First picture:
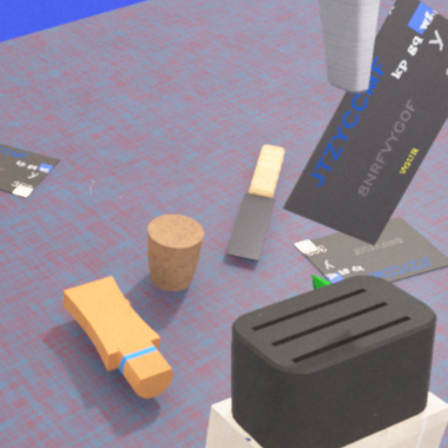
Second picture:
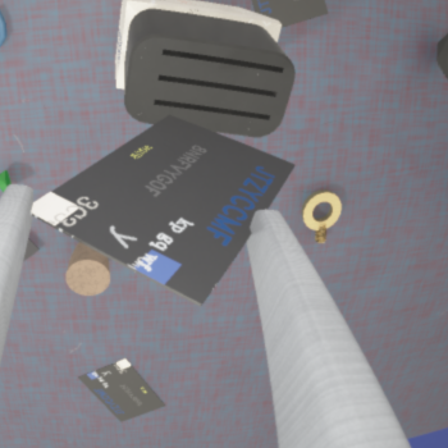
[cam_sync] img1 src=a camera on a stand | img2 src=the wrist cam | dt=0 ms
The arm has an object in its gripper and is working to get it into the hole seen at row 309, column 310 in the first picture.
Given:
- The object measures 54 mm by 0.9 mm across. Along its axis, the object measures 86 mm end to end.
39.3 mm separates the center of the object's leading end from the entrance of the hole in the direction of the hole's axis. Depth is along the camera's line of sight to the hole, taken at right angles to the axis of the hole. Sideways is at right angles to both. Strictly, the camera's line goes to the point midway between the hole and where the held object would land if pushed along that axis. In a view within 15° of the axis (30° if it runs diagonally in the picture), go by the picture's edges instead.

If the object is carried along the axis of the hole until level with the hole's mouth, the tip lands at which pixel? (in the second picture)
(214, 94)
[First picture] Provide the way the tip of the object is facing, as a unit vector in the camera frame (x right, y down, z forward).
[-0.44, 0.88, 0.17]
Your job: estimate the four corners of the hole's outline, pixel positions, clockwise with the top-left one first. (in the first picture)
(250, 327), (362, 288), (367, 291), (255, 331)
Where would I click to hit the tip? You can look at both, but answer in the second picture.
(230, 139)
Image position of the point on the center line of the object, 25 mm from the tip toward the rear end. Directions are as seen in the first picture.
(363, 168)
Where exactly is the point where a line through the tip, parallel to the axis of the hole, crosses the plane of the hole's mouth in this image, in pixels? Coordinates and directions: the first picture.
(325, 317)
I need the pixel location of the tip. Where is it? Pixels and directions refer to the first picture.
(330, 227)
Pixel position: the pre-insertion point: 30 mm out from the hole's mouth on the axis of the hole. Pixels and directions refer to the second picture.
(224, 143)
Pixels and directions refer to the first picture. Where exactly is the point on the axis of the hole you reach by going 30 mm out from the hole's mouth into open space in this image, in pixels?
(313, 242)
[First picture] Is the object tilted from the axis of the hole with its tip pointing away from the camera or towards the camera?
Towards
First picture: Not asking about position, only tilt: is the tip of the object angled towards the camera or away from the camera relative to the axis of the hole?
Towards
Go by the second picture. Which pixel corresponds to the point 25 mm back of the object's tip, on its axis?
(205, 163)
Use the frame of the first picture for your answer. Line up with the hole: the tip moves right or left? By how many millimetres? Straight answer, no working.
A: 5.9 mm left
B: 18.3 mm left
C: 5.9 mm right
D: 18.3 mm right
A
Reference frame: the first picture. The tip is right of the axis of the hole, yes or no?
Yes
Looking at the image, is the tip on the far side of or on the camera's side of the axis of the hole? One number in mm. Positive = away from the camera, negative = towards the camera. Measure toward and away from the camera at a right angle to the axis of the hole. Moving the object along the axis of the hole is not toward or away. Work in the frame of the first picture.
-4.9
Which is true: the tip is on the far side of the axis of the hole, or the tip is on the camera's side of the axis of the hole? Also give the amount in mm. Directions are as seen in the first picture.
Camera's side, 4.9 mm
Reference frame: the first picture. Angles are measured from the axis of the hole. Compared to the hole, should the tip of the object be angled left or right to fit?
Right.
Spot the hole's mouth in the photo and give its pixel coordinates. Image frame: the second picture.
(213, 109)
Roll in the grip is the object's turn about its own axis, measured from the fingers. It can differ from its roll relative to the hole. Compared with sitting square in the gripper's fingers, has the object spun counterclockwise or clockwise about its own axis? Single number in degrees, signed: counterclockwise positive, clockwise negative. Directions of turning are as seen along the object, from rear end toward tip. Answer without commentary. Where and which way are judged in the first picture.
-1
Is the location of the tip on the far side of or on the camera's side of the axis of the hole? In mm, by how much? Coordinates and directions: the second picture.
Camera's side, 7.2 mm
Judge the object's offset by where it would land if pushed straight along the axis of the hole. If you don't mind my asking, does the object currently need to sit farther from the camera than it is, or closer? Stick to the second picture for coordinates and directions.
farther
